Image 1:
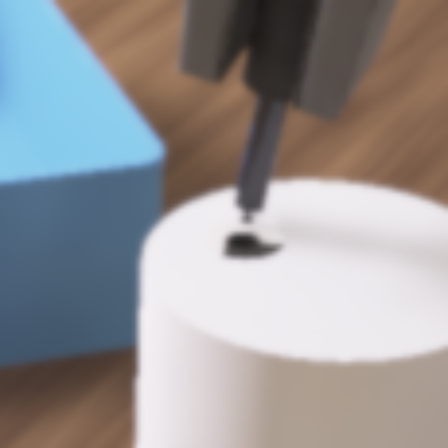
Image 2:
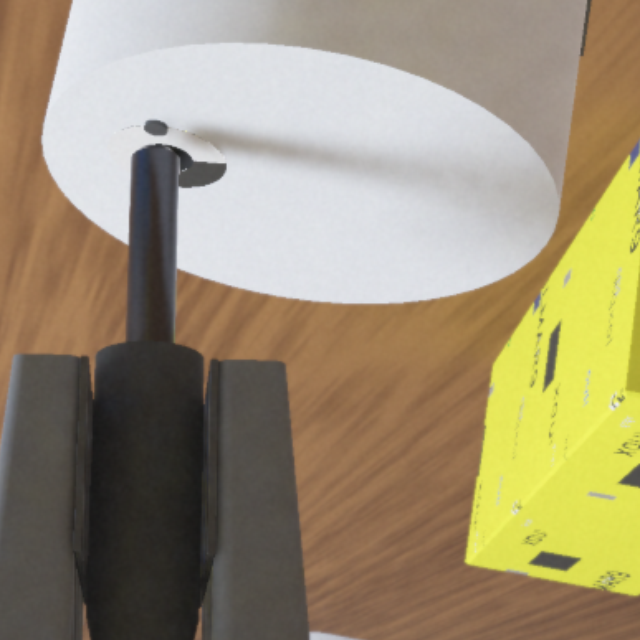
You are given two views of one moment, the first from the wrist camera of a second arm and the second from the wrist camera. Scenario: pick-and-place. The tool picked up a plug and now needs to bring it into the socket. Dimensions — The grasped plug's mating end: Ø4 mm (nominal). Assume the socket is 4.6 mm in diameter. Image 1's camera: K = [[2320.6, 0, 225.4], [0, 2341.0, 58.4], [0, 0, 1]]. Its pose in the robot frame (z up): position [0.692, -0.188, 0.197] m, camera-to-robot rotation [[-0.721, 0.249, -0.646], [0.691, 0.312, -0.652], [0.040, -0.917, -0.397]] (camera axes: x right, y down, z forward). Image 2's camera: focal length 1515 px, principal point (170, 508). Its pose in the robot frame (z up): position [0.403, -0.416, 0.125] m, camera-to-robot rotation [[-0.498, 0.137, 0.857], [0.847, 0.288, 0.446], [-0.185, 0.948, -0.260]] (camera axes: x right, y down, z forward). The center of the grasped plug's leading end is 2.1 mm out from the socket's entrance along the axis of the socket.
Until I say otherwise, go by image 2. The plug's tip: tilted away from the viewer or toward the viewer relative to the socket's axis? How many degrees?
Toward, 1 degree
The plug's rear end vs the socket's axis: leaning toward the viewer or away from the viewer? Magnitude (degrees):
Away, 1 degree
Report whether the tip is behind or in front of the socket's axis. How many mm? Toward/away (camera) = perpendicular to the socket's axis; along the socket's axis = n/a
In front, 4.3 mm
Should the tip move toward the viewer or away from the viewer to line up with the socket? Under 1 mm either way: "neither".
Away
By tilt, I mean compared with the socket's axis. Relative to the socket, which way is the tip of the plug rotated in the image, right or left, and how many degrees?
Left, 10 degrees
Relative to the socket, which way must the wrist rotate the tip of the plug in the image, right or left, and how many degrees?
Right, 10 degrees
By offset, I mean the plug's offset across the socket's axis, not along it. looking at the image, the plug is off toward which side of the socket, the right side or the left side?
the left side
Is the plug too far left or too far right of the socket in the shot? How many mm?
Left, 1.1 mm
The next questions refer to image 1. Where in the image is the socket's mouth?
(243, 240)
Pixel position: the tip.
(248, 208)
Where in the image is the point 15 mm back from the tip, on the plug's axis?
(271, 105)
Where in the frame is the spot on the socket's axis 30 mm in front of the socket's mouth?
(253, 13)
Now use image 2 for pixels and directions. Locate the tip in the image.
(155, 151)
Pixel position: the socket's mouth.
(167, 157)
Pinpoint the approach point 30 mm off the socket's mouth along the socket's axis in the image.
(98, 486)
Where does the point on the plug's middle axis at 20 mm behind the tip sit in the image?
(149, 382)
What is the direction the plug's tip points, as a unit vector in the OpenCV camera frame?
[0.02, -0.97, 0.22]
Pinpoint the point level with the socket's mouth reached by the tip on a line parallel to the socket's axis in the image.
(159, 129)
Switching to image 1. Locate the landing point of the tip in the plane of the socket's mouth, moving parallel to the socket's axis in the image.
(247, 223)
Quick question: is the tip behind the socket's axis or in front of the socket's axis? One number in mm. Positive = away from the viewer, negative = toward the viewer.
+4.4
